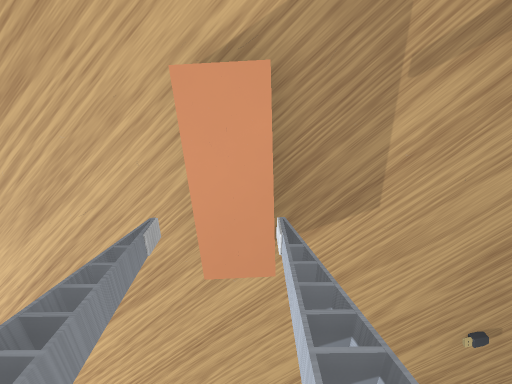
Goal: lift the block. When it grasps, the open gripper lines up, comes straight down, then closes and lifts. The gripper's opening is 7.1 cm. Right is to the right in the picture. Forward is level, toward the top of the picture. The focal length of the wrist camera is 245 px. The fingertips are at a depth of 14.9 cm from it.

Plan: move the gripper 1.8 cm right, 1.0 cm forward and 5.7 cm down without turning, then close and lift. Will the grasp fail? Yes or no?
Yes

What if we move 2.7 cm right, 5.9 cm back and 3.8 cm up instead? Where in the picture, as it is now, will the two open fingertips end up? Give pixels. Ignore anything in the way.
[200, 353] and [326, 352]

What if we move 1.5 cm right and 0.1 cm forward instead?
[183, 225] and [300, 224]

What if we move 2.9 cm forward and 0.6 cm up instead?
[147, 187] and [279, 186]
